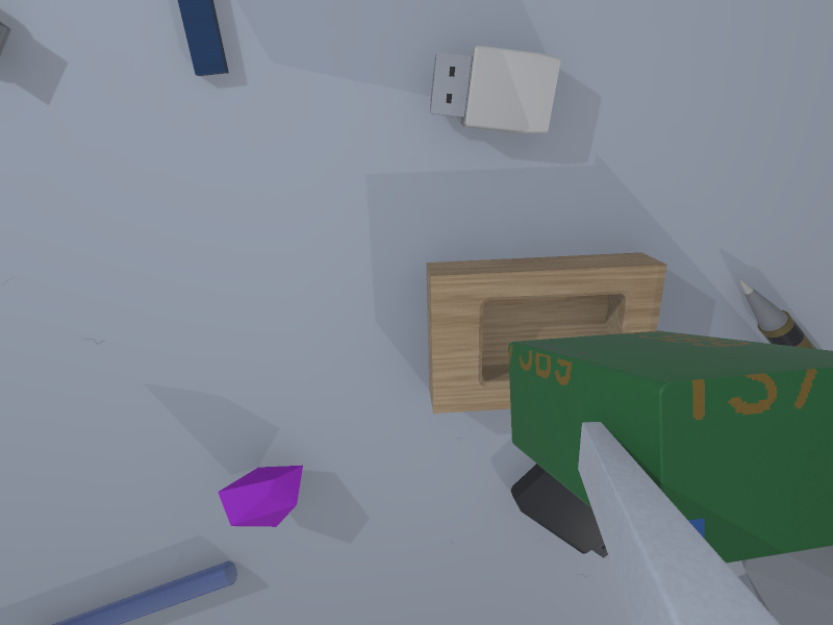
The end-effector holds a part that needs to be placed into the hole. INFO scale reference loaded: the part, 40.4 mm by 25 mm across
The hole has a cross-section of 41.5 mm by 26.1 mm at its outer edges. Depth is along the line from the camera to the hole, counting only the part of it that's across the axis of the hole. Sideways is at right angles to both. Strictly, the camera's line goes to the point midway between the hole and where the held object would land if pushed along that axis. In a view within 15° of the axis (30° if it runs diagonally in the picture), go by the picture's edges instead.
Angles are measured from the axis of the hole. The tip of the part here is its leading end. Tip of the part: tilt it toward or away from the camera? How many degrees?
Toward, 10°
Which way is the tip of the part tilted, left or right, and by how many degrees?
Left, 16 degrees
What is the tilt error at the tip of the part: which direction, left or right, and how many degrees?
Left, 16°
